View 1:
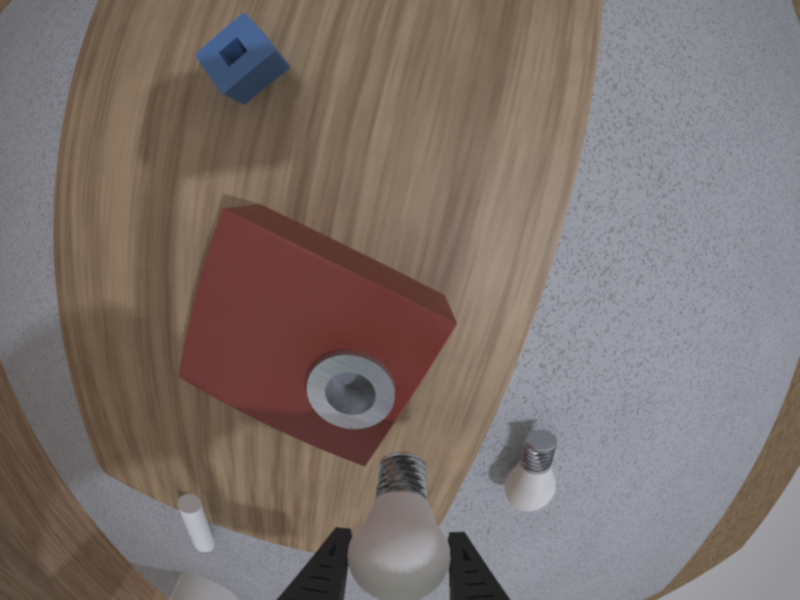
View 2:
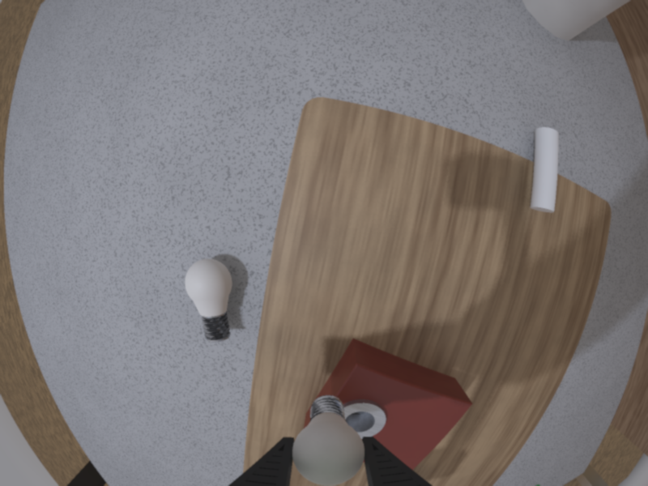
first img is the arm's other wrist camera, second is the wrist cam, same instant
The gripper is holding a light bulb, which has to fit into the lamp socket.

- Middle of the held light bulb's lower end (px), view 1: [402, 465]
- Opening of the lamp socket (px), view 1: [350, 394]
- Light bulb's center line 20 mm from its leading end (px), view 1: [400, 513]
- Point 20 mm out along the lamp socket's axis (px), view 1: [342, 430]
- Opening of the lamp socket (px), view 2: [359, 422]
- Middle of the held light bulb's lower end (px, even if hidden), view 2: [327, 407]
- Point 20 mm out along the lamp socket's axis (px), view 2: [362, 446]
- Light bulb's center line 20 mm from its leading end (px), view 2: [328, 430]
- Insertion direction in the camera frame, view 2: [0.04, -0.11, 0.99]
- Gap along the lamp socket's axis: 11.9 mm
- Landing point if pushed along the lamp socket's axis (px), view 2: [328, 394]
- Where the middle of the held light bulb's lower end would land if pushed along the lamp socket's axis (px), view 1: [402, 443]
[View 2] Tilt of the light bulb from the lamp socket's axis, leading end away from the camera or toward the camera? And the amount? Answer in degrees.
6.3° away
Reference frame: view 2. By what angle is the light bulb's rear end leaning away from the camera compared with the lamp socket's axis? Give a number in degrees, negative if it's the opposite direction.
-6.3
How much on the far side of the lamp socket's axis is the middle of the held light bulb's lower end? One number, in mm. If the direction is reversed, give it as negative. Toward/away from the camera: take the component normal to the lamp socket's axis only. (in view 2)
-23.2
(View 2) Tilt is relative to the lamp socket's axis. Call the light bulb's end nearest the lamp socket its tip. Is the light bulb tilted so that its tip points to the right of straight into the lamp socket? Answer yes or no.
no
